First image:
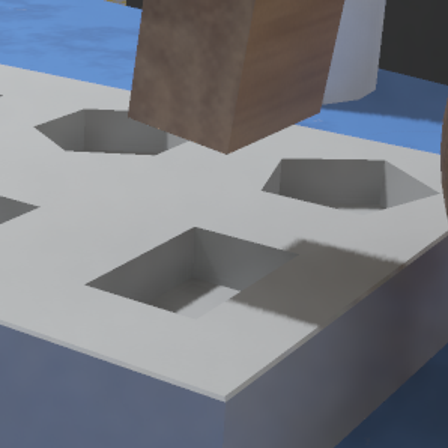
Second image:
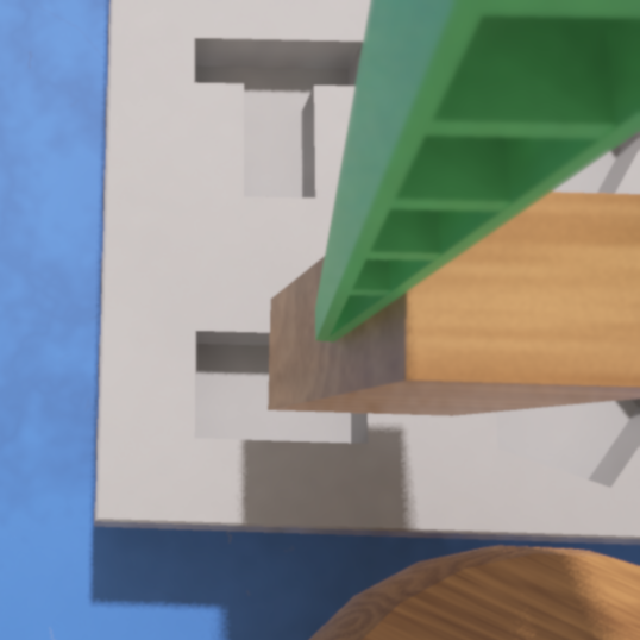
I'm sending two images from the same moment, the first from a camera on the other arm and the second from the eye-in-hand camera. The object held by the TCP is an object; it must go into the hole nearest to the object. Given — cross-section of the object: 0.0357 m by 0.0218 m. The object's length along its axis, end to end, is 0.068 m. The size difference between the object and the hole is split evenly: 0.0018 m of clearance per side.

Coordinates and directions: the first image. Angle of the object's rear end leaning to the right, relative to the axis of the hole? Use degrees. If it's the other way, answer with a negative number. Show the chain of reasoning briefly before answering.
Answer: Leading end at (227, 115)
10 mm back along its center line: (236, 64)
If it were straight, that would be at (230, 62)
The difference has a component of 6.1 px to the right
At about 5.34 px/mm, that's 6.1 / 5.34 = 1.1 mm
Its rear end leans asin(1.1 / 10) = 6° that way, so its leading end points to the left
Answer: 6
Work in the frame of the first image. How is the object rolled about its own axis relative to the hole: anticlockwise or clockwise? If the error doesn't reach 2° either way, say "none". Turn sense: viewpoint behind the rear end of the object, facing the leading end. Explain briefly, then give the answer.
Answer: Across its leading end, its midline runs from (180, 98) to (276, 132)
Matched to the hole, that would run from (180, 98) to (276, 132)
So it's rolled about 0°
Answer: none
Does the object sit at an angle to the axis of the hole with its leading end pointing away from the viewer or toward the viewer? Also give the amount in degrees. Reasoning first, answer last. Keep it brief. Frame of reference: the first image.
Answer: If it were straight, the object would be seen about 74° from end-on
It's seen about 71° from end-on
Its rear end leans 74 - 71 = 3° toward the viewer, so its leading end points away from the viewer
Answer: 3° away
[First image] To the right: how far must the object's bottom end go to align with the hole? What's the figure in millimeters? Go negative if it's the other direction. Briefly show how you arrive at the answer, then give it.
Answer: Leading end at (227, 115), hole at (195, 269)
Gap along the axis ≈ 29.0 mm
Pushed straight in, it lands at (218, 255)
Its miss has a component of 22.9 px to the right
Scale that way ≈ 5.01 px/mm
Offset = 22.9 / 5.01 = 4.6 mm
Answer: -4.6
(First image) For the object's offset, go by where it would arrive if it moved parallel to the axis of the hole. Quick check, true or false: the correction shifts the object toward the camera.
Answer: True
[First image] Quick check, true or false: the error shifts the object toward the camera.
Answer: False
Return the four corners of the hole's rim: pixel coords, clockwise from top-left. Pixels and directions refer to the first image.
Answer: (83, 284), (194, 226), (299, 254), (196, 319)
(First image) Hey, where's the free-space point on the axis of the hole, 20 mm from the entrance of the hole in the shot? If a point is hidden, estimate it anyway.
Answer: (200, 171)
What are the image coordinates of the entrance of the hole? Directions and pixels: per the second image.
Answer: (280, 386)
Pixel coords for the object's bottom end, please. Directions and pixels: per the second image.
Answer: (361, 357)
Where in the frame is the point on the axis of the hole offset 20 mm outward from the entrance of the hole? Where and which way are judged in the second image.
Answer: (303, 366)
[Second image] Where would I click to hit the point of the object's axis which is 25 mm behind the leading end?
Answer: (412, 340)
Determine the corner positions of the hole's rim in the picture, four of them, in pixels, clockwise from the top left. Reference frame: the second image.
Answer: (195, 330), (365, 335), (368, 443), (194, 438)
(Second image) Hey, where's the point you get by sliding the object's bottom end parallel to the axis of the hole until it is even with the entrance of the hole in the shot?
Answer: (318, 387)
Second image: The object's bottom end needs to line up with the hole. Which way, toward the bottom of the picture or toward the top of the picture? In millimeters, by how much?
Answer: 0.4 mm up
